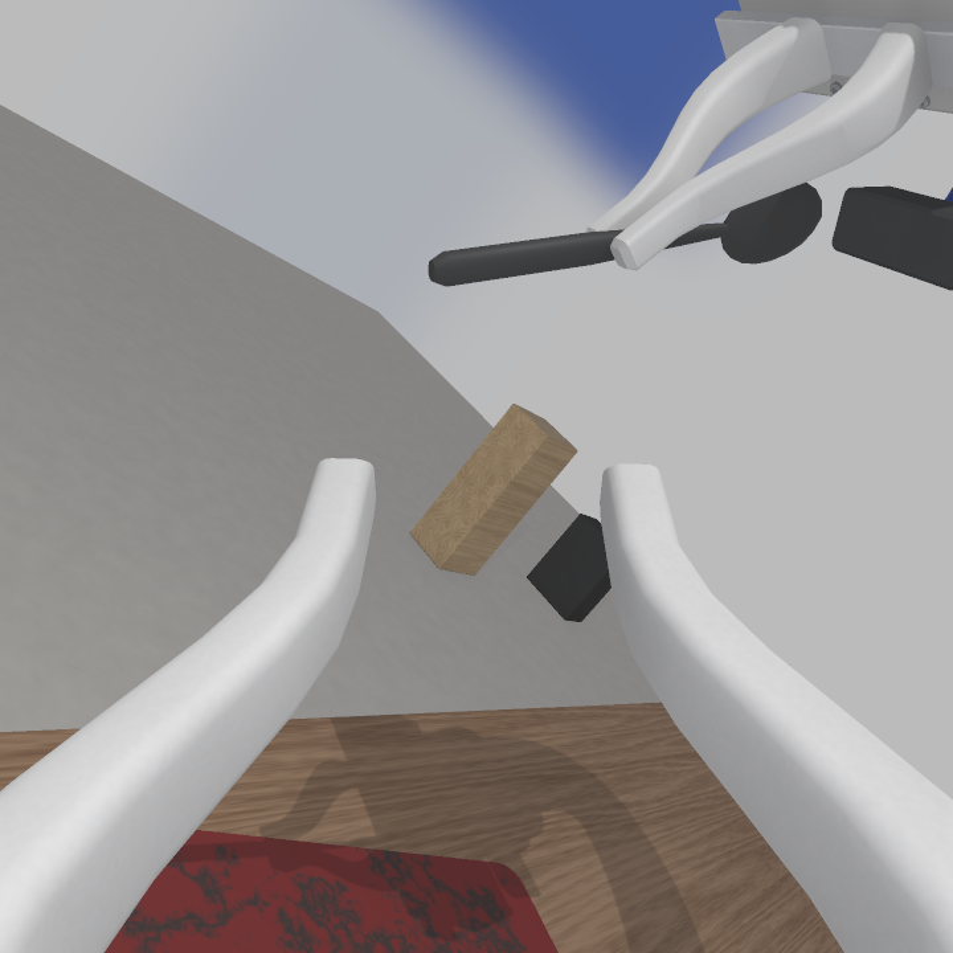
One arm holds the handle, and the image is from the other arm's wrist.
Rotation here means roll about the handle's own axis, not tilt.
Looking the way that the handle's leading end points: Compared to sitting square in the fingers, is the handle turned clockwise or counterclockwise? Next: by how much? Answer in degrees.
counterclockwise, 9 deg
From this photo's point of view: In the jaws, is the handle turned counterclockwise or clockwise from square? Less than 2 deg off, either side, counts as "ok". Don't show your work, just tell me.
clockwise
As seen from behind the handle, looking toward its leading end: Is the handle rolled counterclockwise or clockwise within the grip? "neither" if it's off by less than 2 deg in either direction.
counterclockwise
